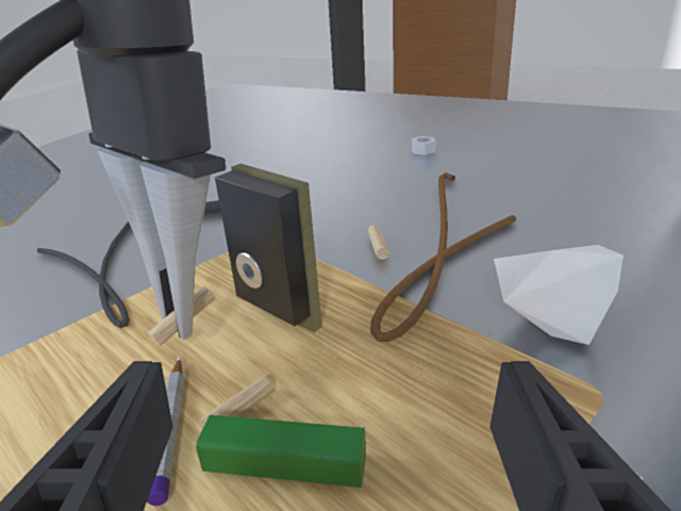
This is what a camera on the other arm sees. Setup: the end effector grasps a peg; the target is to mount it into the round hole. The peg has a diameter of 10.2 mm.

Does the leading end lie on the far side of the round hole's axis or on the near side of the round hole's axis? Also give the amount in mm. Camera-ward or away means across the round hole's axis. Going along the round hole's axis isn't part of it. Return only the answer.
0.1 mm to the near side
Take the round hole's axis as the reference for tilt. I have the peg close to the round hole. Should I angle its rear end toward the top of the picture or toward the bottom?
Top
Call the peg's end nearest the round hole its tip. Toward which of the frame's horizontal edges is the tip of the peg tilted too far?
Toward the top edge
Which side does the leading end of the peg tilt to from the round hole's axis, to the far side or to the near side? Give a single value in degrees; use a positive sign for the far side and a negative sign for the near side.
-9
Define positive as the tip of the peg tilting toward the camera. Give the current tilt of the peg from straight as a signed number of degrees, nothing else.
9
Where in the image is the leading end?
(208, 293)
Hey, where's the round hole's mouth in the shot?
(248, 271)
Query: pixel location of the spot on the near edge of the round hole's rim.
(252, 269)
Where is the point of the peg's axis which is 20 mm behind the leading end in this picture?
(182, 315)
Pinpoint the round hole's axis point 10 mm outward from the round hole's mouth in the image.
(235, 278)
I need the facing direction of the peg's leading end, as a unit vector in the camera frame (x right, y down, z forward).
[0.64, -0.60, 0.49]
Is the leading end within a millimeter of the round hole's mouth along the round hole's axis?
no
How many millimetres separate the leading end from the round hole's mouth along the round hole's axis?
30.1 mm
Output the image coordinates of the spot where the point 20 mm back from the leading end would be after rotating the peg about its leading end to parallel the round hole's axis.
(179, 309)
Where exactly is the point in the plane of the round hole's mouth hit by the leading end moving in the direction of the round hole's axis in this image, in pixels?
(248, 271)
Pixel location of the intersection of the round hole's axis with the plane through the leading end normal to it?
(208, 293)
